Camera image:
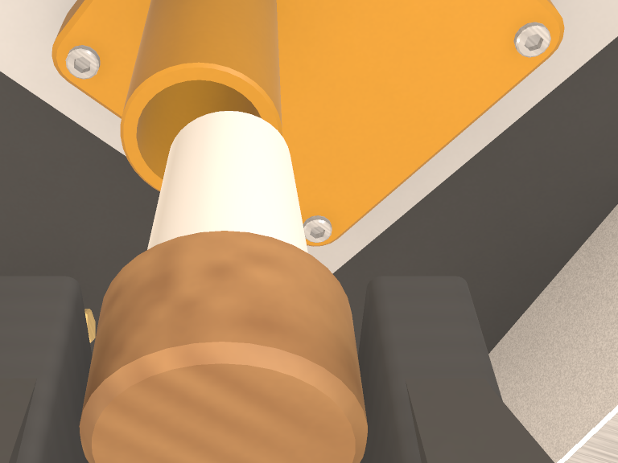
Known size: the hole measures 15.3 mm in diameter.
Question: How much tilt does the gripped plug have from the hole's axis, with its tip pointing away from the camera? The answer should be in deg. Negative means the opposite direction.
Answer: -1

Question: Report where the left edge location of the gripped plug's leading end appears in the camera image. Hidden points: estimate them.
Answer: (168, 160)

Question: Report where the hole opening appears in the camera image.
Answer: (201, 138)

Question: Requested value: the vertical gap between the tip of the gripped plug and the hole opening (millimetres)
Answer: 10.8

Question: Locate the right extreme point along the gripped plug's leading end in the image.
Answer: (290, 168)

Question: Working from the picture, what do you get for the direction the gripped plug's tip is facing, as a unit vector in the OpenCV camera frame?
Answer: [0.00, -0.64, 0.77]

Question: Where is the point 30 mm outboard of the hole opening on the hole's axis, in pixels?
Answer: (183, 310)

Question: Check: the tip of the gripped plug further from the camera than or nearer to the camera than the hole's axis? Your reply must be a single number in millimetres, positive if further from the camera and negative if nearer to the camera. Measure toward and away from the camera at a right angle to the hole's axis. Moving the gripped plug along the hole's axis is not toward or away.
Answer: -3.7

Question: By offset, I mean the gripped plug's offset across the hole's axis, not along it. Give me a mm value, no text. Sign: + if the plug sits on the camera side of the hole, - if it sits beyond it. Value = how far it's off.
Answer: 3.7

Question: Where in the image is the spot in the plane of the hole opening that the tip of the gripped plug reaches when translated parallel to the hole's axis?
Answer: (231, 113)

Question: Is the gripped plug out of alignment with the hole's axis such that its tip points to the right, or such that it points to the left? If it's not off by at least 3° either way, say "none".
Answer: none

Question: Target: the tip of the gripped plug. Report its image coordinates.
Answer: (229, 164)

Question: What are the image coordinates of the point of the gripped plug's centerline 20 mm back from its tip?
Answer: (226, 292)

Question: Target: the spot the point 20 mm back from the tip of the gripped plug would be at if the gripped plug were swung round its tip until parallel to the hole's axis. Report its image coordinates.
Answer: (223, 288)

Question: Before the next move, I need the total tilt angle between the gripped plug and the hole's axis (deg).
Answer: 2
